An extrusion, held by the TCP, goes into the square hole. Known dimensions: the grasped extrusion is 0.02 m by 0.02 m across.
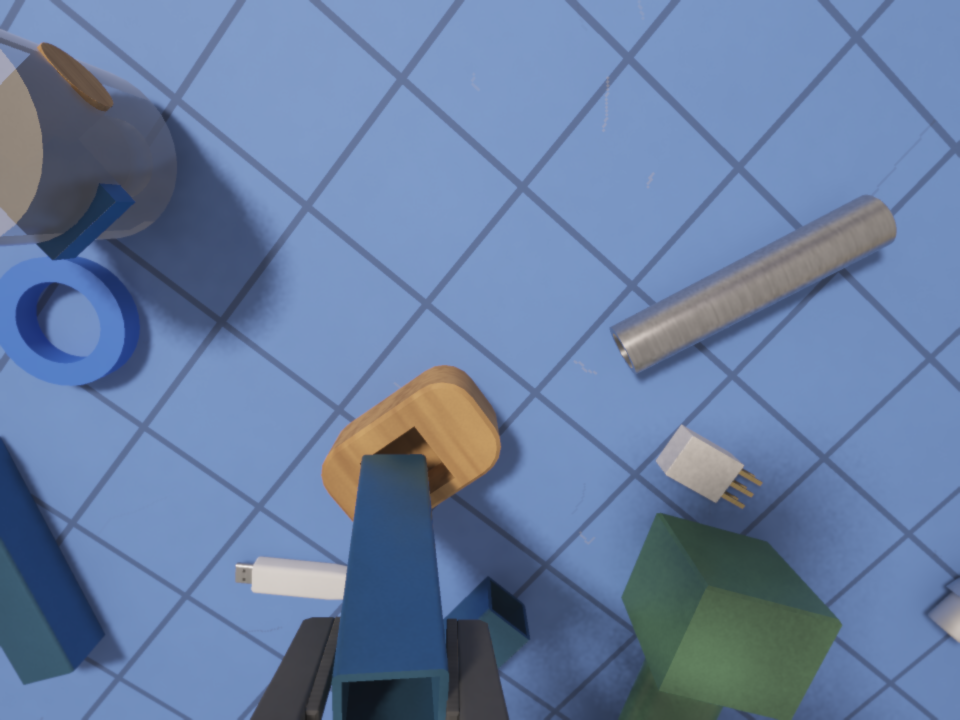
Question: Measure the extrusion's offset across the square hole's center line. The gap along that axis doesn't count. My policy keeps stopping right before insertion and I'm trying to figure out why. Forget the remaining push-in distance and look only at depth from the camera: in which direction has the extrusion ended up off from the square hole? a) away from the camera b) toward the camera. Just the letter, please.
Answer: a

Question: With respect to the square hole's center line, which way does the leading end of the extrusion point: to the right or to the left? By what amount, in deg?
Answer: 6.7° left

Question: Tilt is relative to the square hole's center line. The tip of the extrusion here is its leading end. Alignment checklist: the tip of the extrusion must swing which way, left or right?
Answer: right

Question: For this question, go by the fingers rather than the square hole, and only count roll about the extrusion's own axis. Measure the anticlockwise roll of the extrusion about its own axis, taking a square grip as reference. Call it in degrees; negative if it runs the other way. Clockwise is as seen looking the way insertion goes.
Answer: -0.1

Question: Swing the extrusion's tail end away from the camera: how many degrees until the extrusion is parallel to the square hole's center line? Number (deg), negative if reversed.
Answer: -0.7

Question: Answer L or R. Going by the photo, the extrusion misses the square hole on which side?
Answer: L

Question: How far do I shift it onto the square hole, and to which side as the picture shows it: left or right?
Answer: 3.2 mm to the right
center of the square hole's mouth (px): x=407, y=470
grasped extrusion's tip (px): x=393, y=483
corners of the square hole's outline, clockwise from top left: x=359, y=463, x=414, y=426, x=454, y=477, x=400, y=513
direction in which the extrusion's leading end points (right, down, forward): [-0.13, -0.30, 0.95]
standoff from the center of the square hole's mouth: 1.6 mm
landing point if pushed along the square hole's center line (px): x=394, y=480
